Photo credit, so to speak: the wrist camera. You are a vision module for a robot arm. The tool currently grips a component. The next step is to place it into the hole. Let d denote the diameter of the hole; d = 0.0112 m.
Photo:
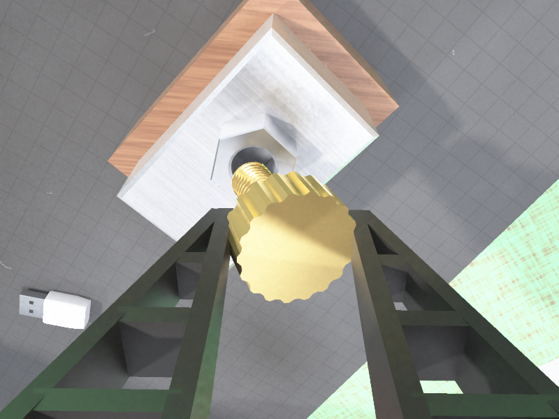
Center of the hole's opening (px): [253, 169]
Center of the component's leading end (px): [250, 180]
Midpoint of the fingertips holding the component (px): [290, 218]
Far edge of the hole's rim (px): [250, 188]
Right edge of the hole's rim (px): [275, 172]
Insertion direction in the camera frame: [0.01, -0.47, 0.88]
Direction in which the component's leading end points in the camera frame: [-0.32, -0.44, 0.84]
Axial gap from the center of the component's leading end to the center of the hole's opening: 6 mm
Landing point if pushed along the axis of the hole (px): [252, 170]

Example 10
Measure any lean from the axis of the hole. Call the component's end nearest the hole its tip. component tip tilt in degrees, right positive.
-19

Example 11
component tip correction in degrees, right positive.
19

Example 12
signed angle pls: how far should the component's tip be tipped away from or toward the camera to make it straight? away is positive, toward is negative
-3°

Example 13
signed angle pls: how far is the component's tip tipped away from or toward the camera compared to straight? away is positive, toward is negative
+3°
